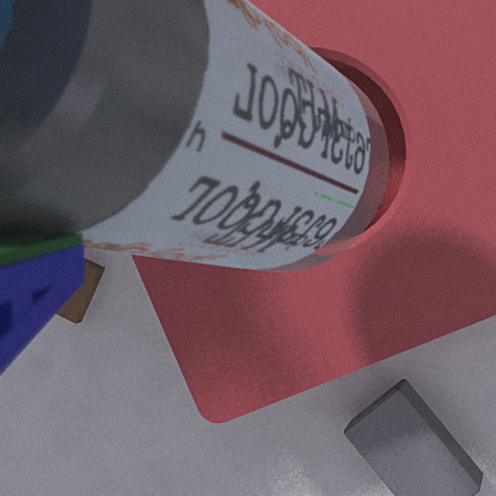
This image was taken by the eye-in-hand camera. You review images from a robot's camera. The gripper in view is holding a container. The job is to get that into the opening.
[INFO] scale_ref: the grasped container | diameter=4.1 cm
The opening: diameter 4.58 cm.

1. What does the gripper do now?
Tilt the container's rear end 12° down in the image and 8° towards the camera, pivoting on its leading end. Move the container 3.3 mm up in the image and 7.0 mm away from the camera. Then push it straight in.
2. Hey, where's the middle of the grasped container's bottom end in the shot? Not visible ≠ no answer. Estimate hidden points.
[291, 168]
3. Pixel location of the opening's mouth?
[309, 152]
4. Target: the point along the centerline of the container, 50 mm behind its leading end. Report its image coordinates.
[126, 99]
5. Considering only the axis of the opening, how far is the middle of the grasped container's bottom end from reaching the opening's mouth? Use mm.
35.2 mm
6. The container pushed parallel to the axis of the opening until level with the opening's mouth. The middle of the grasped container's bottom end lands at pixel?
[338, 165]
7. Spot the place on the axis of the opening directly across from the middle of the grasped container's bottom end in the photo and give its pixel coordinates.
[255, 152]
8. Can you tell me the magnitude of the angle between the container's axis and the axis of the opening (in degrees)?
14°
